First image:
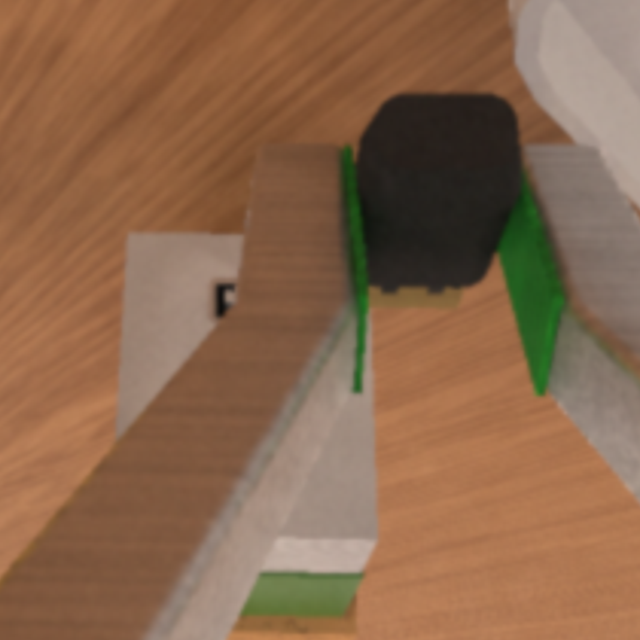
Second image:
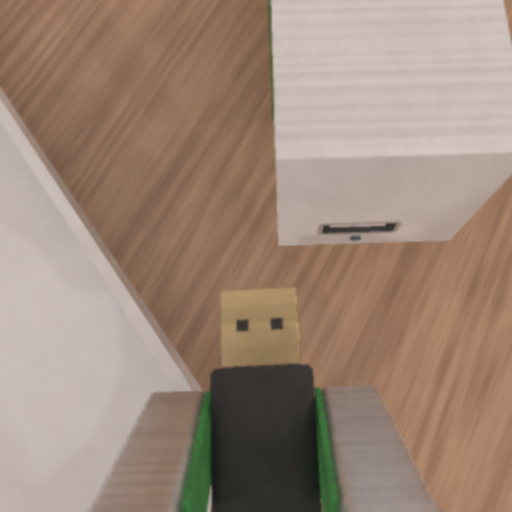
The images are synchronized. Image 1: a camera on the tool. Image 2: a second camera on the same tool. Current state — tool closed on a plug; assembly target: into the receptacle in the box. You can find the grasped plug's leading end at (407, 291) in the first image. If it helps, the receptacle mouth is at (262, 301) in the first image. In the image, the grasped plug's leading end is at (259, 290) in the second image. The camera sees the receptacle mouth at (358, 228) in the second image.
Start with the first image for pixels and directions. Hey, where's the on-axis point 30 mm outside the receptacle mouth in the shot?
(264, 201)

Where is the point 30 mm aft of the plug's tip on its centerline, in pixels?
(437, 171)

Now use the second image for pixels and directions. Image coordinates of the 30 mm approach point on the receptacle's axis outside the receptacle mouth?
(373, 414)

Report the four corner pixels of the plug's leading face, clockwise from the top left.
(220, 289), (296, 286), (295, 290), (223, 294)

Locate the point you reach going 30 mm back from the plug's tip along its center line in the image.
(266, 496)

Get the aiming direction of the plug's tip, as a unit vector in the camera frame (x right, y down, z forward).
[-0.05, -0.95, 0.32]

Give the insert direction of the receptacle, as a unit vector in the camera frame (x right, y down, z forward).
[-0.03, -0.94, 0.35]

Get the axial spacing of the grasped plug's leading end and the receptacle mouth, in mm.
11 mm

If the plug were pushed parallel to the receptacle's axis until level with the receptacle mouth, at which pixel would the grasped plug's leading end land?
(257, 226)

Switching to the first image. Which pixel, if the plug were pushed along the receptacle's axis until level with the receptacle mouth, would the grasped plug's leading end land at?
(397, 322)

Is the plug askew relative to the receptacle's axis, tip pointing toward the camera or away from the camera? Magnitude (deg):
toward, 1°

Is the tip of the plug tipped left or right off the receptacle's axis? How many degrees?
right, 1°
